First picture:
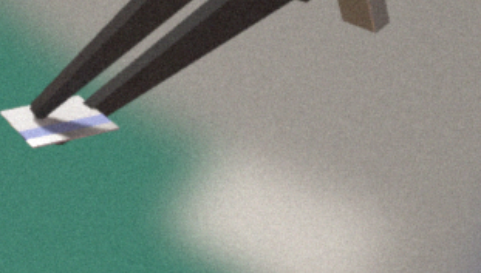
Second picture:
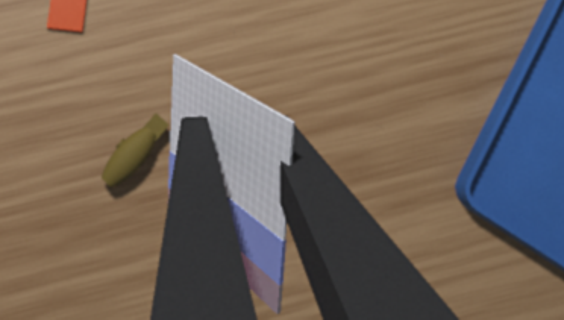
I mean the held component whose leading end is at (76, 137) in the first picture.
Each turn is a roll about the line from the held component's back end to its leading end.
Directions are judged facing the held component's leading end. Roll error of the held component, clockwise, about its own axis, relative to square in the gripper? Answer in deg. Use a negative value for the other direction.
30.2
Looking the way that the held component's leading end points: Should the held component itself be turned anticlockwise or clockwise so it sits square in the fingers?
Clockwise
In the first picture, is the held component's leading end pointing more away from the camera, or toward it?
Toward
